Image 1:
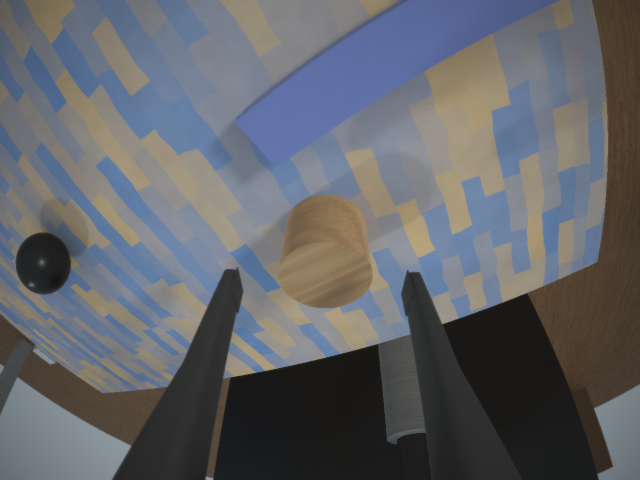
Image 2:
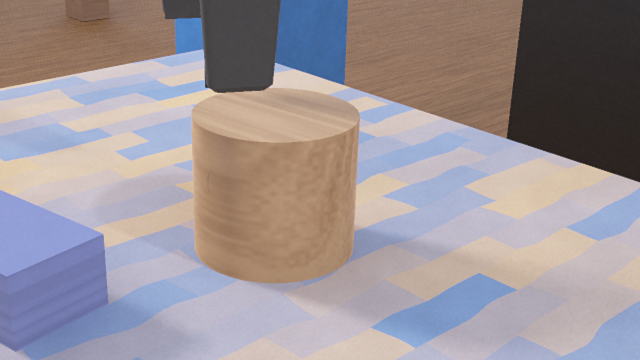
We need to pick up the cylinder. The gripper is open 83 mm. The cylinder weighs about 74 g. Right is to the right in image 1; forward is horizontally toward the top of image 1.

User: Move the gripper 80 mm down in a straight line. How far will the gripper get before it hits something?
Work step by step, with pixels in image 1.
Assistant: Path of the gripper's tip: (322, 281) to (323, 196)
Height above the table: 73 mm to -7 mm
After 74 mm, a finger hits the table at (387, 192).
Answer: About 74 mm
